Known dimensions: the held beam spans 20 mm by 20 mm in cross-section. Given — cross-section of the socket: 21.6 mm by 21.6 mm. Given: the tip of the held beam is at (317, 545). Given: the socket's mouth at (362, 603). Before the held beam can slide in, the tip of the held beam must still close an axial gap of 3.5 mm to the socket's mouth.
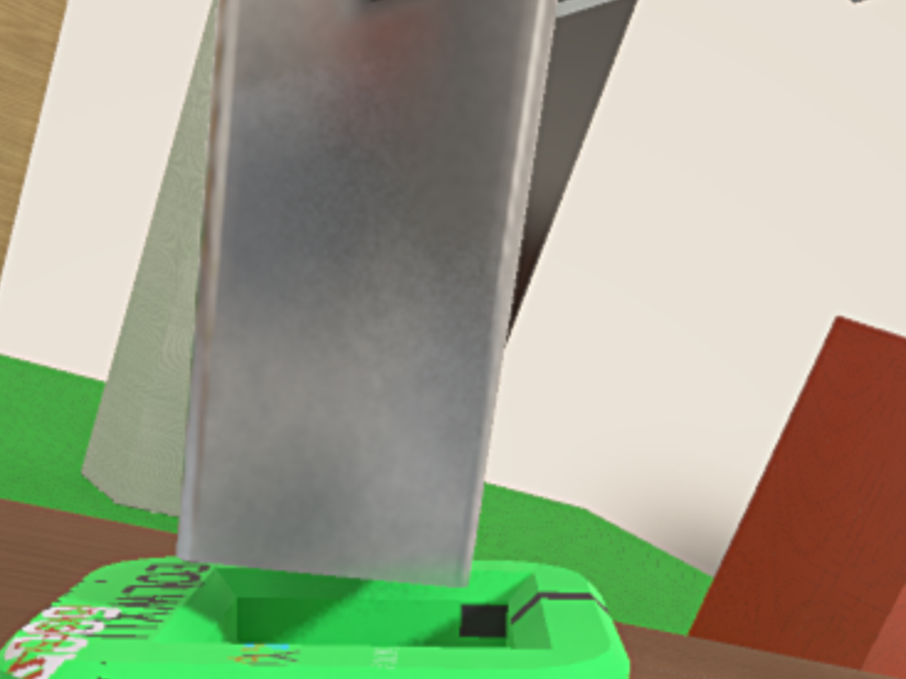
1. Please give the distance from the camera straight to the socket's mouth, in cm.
10.5 cm
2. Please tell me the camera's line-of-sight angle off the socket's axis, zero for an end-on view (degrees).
78
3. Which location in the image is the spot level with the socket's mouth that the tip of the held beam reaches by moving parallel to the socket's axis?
(317, 593)
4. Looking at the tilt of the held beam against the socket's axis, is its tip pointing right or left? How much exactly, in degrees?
7° left
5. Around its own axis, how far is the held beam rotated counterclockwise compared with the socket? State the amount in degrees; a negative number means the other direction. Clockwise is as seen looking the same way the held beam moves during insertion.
9
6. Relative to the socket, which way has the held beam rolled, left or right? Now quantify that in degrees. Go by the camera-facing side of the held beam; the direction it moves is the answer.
9° right
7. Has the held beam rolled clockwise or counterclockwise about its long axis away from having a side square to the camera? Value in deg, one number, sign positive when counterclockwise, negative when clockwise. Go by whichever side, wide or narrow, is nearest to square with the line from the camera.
4
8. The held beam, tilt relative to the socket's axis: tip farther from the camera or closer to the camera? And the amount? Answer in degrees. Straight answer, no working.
1° farther
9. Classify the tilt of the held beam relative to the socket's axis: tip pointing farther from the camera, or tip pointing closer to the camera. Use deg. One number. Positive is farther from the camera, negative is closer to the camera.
1
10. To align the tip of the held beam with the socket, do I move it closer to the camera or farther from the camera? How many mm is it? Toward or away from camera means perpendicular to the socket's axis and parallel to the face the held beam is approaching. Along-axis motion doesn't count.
3.4 mm closer
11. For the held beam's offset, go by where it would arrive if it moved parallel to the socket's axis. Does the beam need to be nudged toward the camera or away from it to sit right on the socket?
Toward it
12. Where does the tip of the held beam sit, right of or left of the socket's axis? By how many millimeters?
3.3 mm left
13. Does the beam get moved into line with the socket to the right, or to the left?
right
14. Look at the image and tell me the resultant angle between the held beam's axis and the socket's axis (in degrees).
7
